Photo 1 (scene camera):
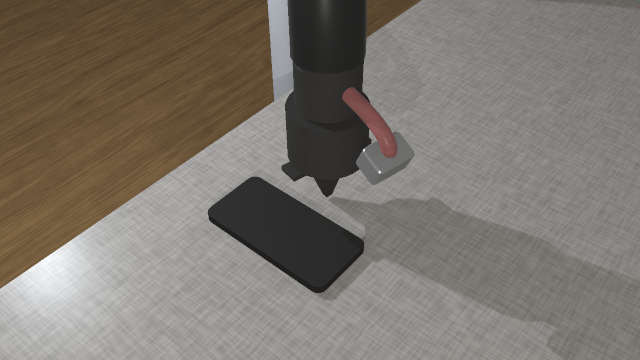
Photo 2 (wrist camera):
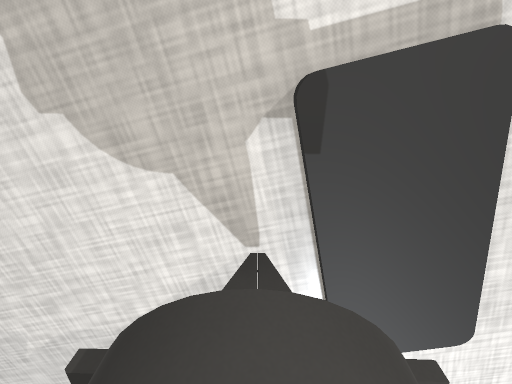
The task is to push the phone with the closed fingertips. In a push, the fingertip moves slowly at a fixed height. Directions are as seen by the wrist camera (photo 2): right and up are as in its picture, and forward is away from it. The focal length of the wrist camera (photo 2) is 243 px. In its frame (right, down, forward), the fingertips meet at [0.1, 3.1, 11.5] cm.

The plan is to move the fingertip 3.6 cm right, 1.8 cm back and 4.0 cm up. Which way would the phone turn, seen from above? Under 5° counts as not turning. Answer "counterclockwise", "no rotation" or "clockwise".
clockwise

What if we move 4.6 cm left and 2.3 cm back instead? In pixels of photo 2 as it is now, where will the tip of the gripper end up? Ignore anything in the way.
[137, 274]

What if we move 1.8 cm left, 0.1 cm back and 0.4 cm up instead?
[220, 249]

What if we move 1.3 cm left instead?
[229, 257]
